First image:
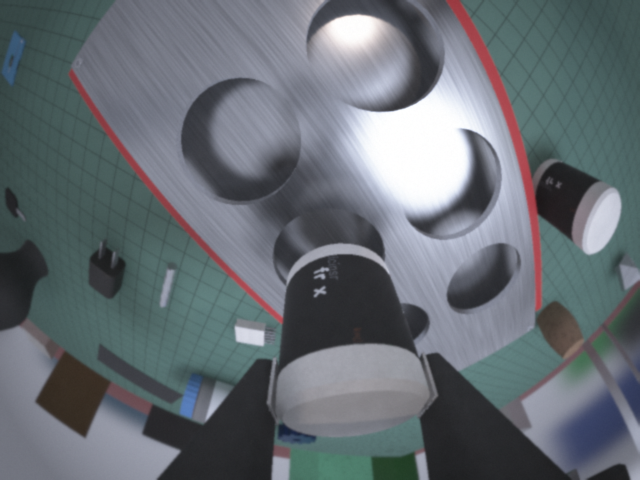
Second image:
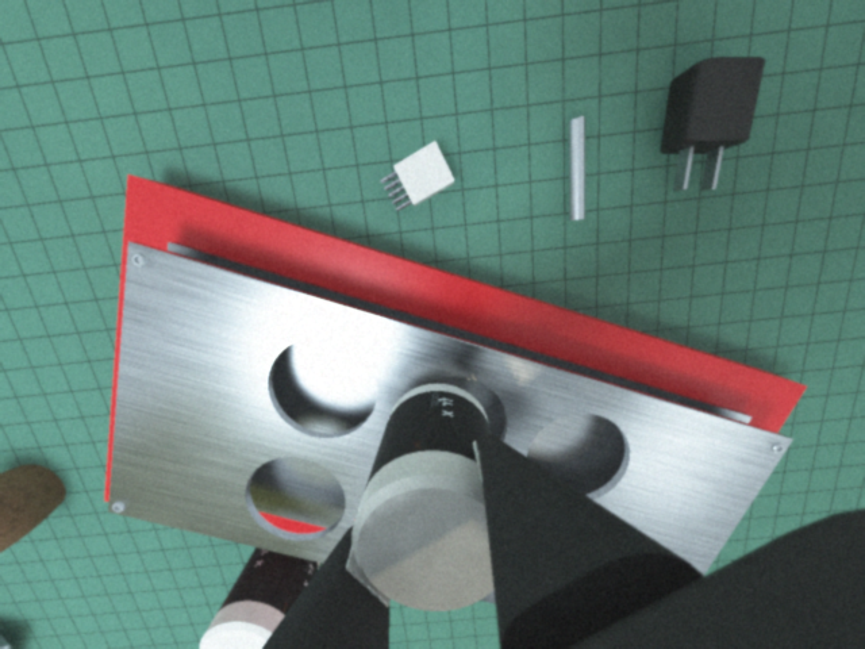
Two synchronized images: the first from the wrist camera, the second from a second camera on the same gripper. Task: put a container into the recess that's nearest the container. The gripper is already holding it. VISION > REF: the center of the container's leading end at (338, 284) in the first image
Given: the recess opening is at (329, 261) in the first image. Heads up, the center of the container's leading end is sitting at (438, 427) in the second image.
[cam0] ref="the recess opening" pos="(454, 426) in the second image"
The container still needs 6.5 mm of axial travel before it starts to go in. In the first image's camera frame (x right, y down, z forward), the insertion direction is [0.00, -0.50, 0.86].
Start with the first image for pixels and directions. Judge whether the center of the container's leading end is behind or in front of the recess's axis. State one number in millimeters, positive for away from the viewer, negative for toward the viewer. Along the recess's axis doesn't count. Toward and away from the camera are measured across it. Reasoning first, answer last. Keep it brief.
The first image: leading end at (338, 284), recess at (329, 261)
The second image: leading end at (438, 427), recess at (454, 426)
Let g be the gap along the axis, d the offset away from the first image's camera, and s the offset to the right in the first image
s ≈ 3.0 mm
In the first image it looks 9.5 mm out along the axis: 0.57 g + 0.82 d - 0.02 s = 9.5
In the second image it looks 0.0 mm out along the axis: 0.53 g - 0.69 d + 0.5 s = 0.0
Solving: g = 6.5 mm, d = 7.2 mm
=> 7.2
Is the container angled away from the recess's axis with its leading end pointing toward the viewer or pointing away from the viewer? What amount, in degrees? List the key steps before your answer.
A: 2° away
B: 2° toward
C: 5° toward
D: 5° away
If it were straight, the container would be seen about 40° from end-on
It's seen about 42° from end-on
Its tail end leans 42 - 40 = 2° away from the viewer, so its leading end points toward the viewer
=> B
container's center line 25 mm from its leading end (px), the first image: (344, 333)
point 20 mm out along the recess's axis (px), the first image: (330, 294)
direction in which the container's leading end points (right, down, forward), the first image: [-0.03, -0.53, 0.85]
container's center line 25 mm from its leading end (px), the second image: (436, 469)
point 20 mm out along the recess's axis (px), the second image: (457, 455)
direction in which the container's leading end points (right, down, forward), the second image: [0.04, -0.24, 0.97]
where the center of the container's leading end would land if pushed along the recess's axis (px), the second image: (437, 419)
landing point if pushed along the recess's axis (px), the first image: (337, 274)
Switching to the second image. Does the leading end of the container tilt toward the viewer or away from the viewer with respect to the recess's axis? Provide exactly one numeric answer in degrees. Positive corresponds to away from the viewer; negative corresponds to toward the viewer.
0
